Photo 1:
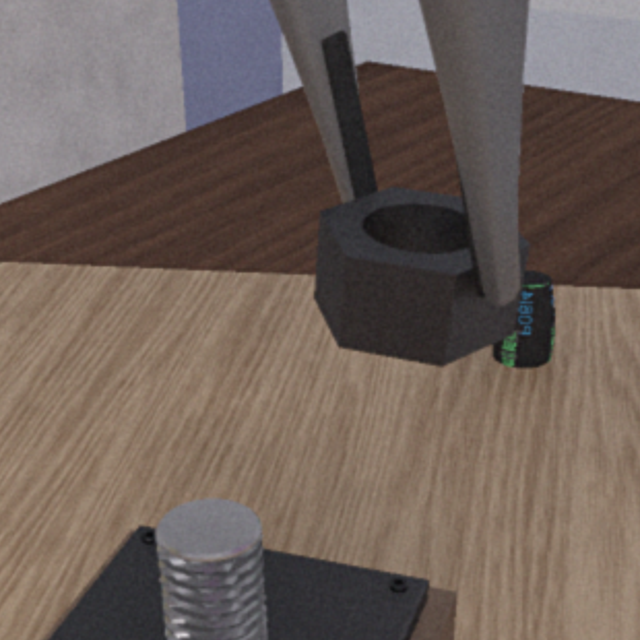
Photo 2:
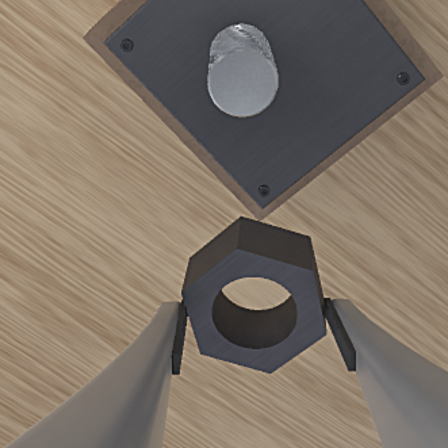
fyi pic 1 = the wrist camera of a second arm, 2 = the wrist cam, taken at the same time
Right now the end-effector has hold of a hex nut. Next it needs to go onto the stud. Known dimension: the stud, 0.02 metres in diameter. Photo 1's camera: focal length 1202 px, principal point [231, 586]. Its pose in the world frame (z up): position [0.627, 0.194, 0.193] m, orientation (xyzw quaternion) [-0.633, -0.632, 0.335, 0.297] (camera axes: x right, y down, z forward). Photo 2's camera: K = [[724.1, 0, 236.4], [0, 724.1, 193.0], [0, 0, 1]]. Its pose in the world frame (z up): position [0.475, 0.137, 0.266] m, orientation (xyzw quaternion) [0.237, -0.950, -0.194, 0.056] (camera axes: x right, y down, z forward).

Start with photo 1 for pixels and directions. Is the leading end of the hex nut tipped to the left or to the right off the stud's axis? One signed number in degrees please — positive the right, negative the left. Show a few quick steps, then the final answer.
Leading end at [411, 317]
10 mm back along its center line: [417, 265]
If it were straight, that would be at [413, 264]
The difference has a component of 4.0 px to the right
At about 5.72 px/mm, that's 4.0 / 5.72 = 0.7 mm
Its tail end leans asin(0.7 / 10) = 4° that way, so its leading end points to the left
=> -4

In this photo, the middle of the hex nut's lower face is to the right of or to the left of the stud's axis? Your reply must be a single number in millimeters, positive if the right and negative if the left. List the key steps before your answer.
Leading end at [411, 317], stud at [208, 525]
Gap along the axis ≈ 28.2 mm
Pushed straight on, it lands at [405, 452]
Its miss has a component of 197.3 px to the right
Scale that way ≈ 5.32 px/mm
Offset = 197.3 / 5.32 = 37.1 mm
=> 37.1

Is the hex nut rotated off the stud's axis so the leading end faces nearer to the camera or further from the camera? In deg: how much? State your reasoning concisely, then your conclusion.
If it were straight, the hex nut would be seen about 66° from end-on
It's seen about 63° from end-on
Its tail end leans 66 - 63 = 3° nearer to the camera, so its leading end points further from the camera
=> further, 3 degrees

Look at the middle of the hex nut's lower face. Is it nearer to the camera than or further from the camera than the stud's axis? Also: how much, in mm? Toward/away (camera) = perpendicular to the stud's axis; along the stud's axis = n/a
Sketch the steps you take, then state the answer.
Photo 1: leading end at [411, 317], stud at [208, 525]
Photo 2: leading end at [257, 276], stud at [242, 84]
Let g be the gap along the axis, d the offset away from photo 1's camera, and s the offset to the right in photo 1
s ≈ 37.1 mm
In photo 1 it looks 35.0 mm out along the axis: 0.83 g + 0.55 d - 0.06 s = 35.0
In photo 2 it looks -0.6 mm across the axis (right is positive): 0.82 d - 0.57 s = -0.6
Solving: g = 28.2 mm, d = 25.1 mm
=> further, 25.1 mm
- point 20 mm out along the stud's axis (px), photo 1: [201, 428]
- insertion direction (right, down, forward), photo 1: [0.05, 0.80, 0.60]
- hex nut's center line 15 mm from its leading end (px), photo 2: [254, 309]
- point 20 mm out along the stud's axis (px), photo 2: [244, 104]
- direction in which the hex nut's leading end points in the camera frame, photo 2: [0.06, -0.43, 0.90]
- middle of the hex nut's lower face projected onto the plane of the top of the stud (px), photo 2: [253, 229]

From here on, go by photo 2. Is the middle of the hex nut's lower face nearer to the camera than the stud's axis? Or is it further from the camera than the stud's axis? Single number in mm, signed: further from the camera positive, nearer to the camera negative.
44.5
